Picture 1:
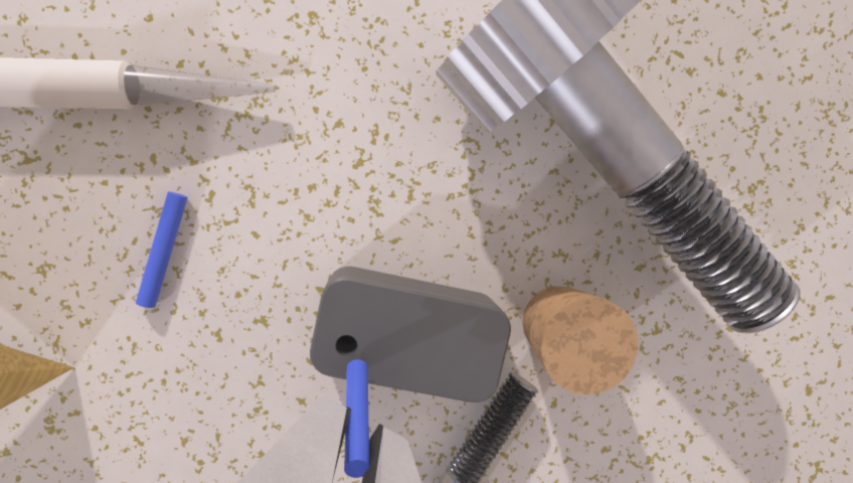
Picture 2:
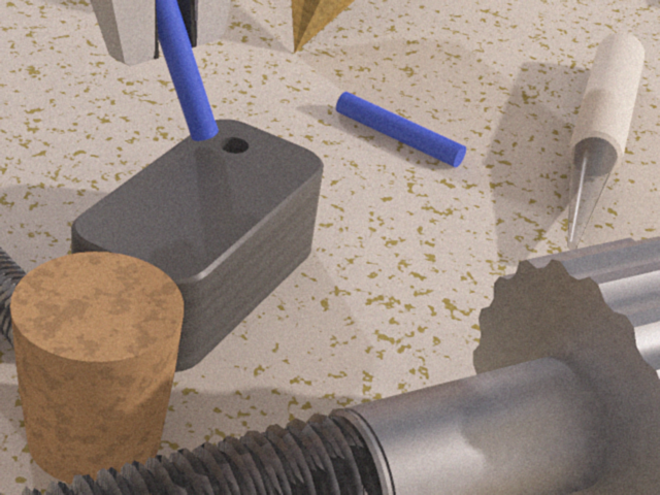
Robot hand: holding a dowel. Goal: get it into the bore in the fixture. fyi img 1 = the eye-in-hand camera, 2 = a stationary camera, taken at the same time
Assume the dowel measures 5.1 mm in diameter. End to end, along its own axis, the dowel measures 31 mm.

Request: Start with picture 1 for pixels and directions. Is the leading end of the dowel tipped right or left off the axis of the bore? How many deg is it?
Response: 5° left

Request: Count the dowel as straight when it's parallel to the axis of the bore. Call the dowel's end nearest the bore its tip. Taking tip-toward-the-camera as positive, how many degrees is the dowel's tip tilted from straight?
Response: 21 degrees

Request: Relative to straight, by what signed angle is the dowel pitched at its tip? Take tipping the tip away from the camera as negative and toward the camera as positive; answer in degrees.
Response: +21°

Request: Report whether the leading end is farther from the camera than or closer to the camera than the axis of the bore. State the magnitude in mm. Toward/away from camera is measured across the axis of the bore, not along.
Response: 4.5 mm farther

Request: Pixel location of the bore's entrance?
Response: (346, 345)

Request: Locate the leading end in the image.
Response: (357, 367)

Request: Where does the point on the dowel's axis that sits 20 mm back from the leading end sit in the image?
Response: (357, 427)

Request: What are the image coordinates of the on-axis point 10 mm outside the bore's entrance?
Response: (344, 357)

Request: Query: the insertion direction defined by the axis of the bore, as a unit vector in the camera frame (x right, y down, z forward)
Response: [-0.10, -0.11, 0.99]

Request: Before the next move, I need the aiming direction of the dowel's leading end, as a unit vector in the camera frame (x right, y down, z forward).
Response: [-0.11, -0.46, 0.88]

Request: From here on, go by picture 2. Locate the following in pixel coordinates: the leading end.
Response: (204, 133)

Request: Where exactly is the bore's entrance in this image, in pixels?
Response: (234, 145)

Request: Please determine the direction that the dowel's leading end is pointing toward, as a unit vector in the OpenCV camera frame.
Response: [0.24, 0.82, 0.52]

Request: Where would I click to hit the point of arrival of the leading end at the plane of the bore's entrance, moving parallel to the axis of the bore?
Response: (203, 145)

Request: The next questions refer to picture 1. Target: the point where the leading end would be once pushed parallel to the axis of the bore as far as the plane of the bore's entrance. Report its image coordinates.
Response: (357, 364)
